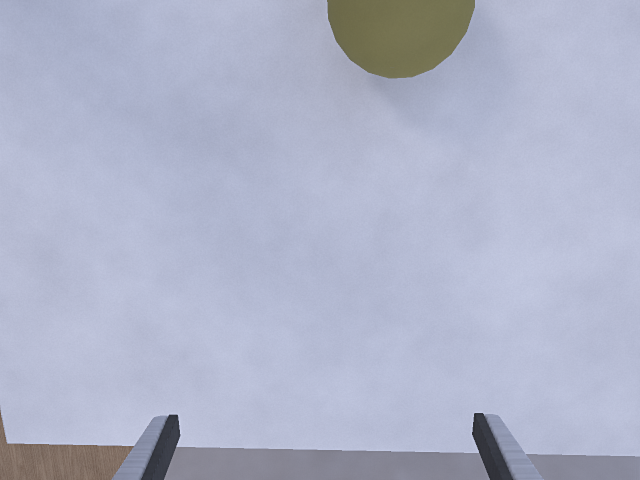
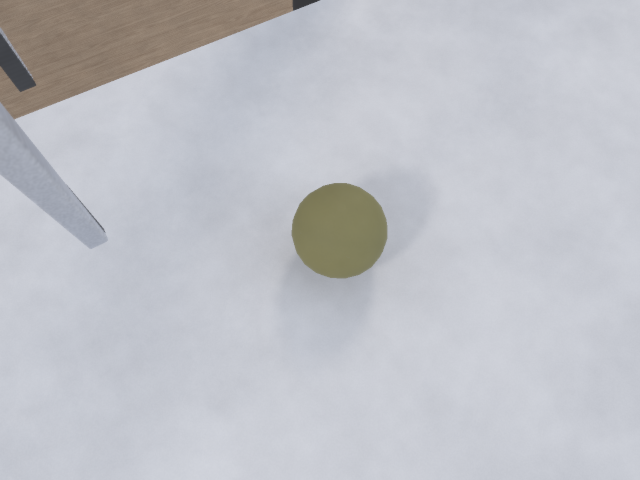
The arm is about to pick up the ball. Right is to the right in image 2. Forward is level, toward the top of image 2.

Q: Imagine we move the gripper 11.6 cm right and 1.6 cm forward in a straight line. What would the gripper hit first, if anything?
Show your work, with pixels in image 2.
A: Path of the gripper's tip: (59, 155) to (378, 121)
Height above the table: 14.4 cm to 14.4 cm
Nothing is in the way.
Answer: Nothing
